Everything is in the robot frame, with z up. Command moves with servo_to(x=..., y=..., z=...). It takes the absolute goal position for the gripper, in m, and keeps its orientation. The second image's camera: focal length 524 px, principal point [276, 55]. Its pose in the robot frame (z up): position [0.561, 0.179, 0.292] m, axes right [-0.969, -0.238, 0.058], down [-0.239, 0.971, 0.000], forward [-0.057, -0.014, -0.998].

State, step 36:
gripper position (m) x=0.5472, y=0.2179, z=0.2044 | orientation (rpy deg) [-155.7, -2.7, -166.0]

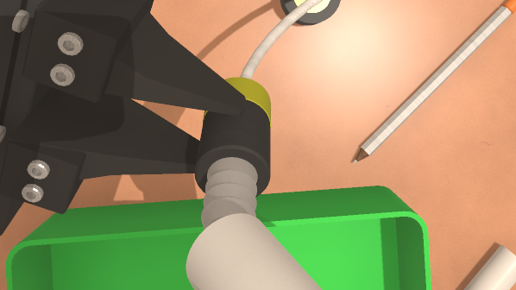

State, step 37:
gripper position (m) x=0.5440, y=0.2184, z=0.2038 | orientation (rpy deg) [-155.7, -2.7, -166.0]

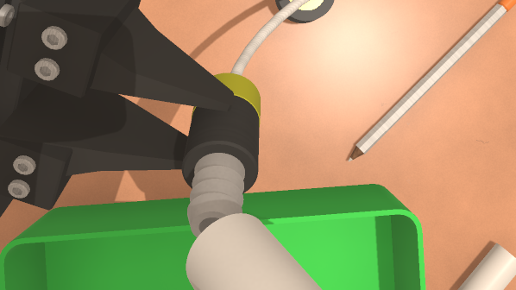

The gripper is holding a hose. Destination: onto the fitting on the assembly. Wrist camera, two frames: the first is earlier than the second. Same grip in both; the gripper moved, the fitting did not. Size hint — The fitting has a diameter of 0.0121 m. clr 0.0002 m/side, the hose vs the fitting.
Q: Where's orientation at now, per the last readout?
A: [-155.7, -2.7, -166.0]
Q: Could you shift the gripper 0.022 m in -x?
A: servo_to(x=0.5220, y=0.2184, z=0.2038)
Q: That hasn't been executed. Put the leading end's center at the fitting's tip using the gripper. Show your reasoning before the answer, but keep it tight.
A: Now at x=0.5440, y=0.2184, z=0.2038
Move by x=0.0035, y=-0.0003, z=-0.0113
x: 0.5440 + 0.0035 = 0.5475
y: 0.2184 - 0.0003 = 0.2181
z: 0.2038 - 0.0113 = 0.1925
Answer: servo_to(x=0.5475, y=0.2181, z=0.1925)
